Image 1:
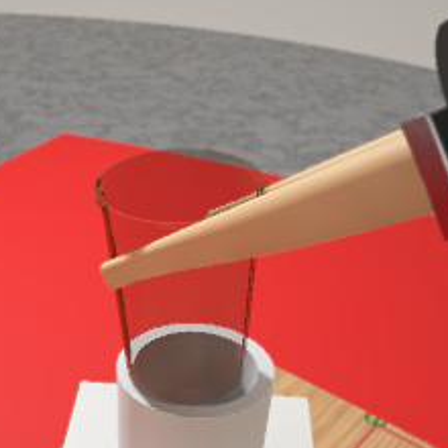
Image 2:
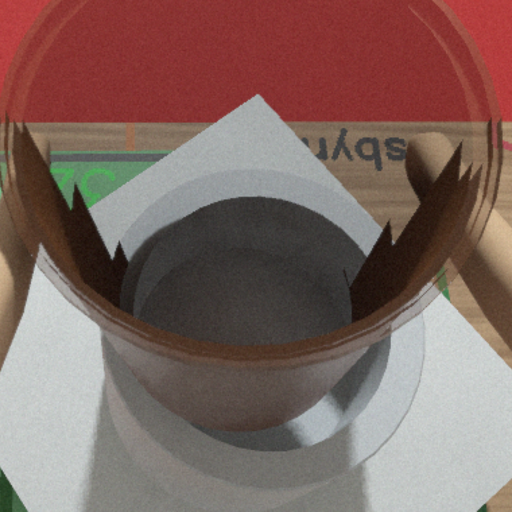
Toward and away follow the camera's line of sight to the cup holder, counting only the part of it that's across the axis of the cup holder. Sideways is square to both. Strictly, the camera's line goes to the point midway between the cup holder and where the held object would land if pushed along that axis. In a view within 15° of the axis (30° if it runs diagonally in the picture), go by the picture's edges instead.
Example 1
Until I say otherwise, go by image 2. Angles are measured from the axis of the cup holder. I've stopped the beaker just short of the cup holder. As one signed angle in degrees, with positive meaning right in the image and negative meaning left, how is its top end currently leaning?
-5°
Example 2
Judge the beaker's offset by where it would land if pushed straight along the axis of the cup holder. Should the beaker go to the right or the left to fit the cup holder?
It should go to the right.
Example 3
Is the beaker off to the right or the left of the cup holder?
It's off to the left.
